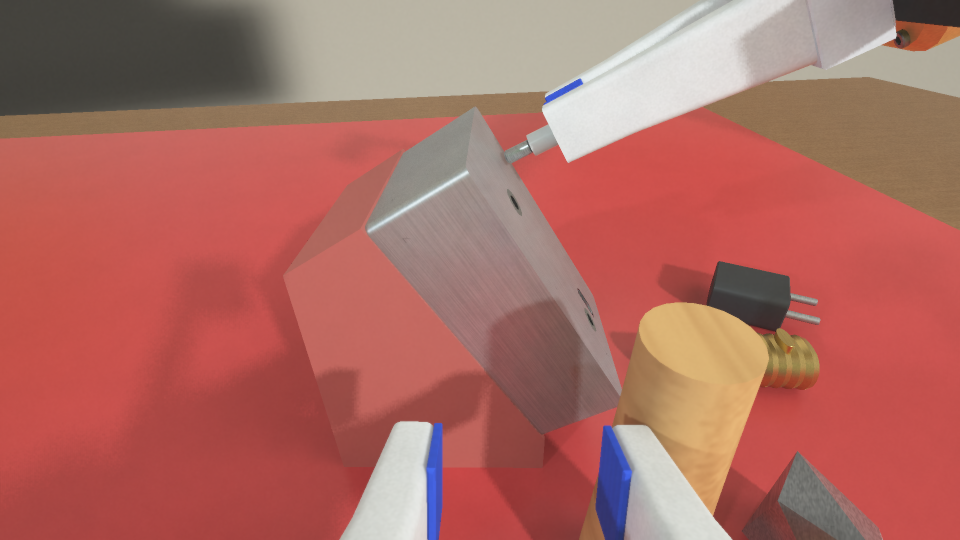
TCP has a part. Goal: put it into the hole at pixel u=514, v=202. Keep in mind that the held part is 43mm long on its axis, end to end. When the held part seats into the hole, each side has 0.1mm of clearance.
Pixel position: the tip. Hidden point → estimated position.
(506,158)

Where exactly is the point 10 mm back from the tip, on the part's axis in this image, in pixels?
(529,146)

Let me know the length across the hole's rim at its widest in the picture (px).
16 px

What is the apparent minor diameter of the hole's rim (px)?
3 px

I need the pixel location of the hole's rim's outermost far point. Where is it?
(515,201)

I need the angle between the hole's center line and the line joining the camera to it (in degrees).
79 degrees

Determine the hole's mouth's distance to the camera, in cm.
16.1 cm

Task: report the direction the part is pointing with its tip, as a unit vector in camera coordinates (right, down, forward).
[-0.87, 0.36, 0.33]

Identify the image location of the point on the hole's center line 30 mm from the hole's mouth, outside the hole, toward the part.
(592,159)

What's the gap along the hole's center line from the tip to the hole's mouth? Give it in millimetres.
1.6 mm

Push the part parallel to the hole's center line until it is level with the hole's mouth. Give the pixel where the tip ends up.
(502,160)

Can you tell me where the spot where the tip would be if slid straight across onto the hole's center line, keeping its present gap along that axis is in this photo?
(518,200)

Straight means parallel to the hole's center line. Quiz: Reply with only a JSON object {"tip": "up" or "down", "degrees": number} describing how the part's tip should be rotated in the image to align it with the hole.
{"tip": "down", "degrees": 4}

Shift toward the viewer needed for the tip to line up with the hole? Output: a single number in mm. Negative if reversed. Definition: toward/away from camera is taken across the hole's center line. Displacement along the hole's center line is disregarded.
+21.6

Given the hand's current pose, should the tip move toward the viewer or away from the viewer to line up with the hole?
toward

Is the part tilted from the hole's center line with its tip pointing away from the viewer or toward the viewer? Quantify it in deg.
away, 2 degrees

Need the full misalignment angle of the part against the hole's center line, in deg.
5 degrees
